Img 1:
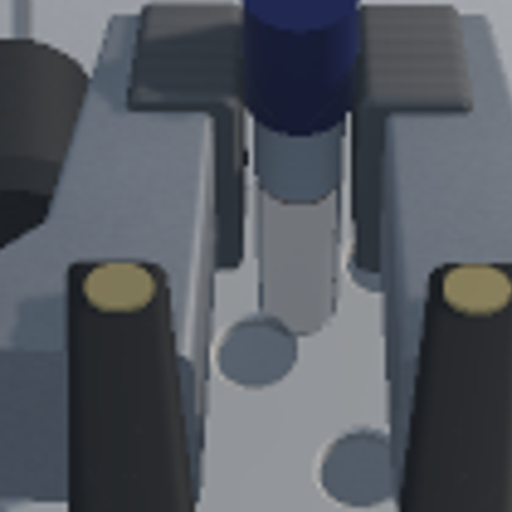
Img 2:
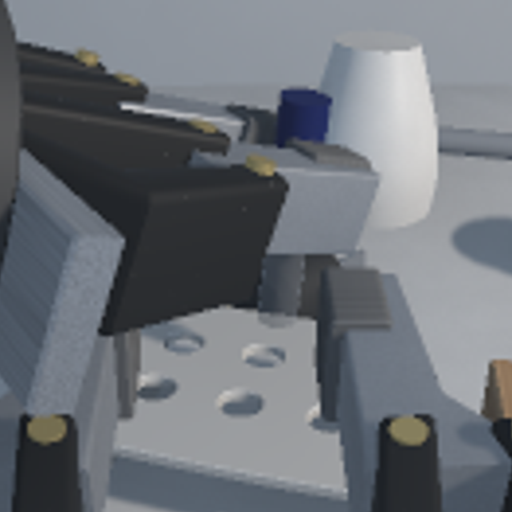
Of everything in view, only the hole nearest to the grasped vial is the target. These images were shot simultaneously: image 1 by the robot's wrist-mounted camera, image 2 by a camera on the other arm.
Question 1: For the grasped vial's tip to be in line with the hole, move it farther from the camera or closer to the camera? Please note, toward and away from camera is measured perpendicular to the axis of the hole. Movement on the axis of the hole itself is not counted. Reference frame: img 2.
Farther

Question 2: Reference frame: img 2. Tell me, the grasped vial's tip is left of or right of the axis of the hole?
Right

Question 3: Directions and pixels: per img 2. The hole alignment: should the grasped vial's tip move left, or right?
Left

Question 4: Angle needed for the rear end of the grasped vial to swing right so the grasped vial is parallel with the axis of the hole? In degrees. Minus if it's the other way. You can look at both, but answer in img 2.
-5

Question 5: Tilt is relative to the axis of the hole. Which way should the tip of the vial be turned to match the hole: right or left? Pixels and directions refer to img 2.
Right

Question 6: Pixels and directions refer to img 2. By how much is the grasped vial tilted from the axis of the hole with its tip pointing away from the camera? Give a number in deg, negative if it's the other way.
+1
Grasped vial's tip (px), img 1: (297, 306)
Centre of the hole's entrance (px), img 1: (254, 350)
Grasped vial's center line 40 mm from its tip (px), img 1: (299, 54)
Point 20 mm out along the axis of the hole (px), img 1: (235, 259)
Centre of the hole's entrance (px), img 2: (263, 355)
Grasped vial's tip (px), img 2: (276, 319)
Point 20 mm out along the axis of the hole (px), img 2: (266, 274)
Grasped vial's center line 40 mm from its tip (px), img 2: (300, 139)
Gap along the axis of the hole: 12.5 mm
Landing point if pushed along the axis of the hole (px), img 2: (274, 369)
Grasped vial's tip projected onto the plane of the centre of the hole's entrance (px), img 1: (306, 360)

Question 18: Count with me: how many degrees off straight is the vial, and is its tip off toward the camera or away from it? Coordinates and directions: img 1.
2 degrees, toward the camera.

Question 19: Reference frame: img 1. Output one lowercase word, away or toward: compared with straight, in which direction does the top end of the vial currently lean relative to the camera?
away

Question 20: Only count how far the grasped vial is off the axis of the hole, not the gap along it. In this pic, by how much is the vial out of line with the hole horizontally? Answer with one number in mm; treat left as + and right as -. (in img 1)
-5.4 mm
